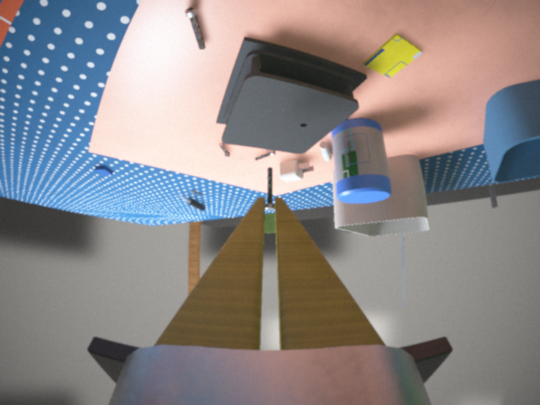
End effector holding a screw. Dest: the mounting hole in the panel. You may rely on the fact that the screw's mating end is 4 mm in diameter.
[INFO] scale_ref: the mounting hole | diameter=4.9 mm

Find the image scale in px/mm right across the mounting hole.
1.4

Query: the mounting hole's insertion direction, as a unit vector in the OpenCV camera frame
[0.00, -0.98, 0.22]

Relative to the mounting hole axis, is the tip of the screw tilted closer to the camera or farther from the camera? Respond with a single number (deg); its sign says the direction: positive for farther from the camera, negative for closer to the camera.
0

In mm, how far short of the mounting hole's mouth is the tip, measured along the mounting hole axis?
30 mm

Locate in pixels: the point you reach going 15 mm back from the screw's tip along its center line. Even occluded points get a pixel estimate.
[270, 189]

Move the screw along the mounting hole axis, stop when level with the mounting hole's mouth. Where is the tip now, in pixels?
[270, 129]

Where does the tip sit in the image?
[270, 168]

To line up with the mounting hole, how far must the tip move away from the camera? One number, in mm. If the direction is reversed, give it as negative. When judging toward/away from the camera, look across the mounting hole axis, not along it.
-5

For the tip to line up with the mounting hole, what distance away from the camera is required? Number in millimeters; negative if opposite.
-5

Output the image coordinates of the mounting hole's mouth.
[303, 125]

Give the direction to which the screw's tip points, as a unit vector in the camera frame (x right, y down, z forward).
[0.00, -0.98, 0.22]

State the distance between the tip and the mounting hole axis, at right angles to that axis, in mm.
25
